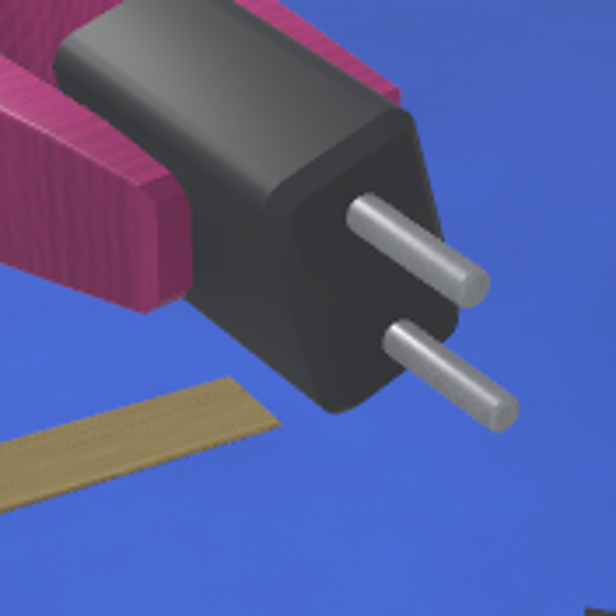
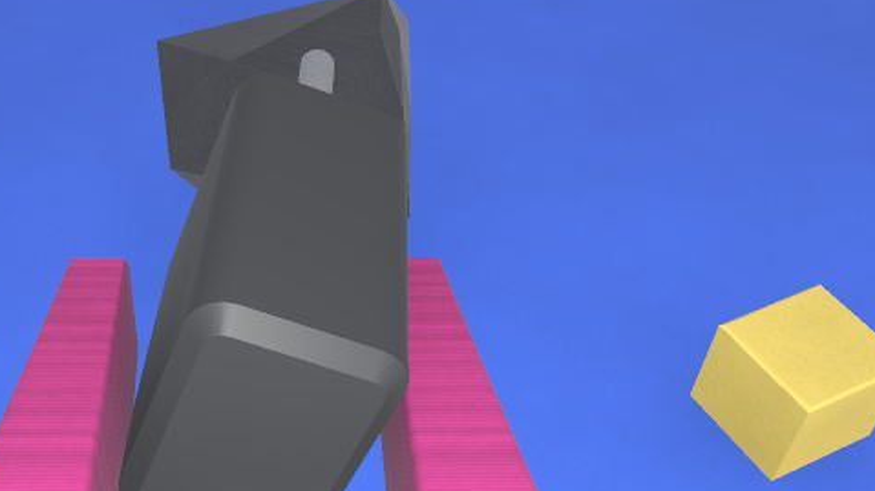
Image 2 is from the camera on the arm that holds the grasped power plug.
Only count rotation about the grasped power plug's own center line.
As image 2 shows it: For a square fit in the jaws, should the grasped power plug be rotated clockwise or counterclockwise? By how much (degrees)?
Counterclockwise, 19.2°

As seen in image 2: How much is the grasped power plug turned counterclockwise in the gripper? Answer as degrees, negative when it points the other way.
-19.2

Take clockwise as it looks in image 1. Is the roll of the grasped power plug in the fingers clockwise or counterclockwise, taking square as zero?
Counterclockwise

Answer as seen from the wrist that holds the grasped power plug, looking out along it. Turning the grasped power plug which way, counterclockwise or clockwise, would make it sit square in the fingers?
Counterclockwise
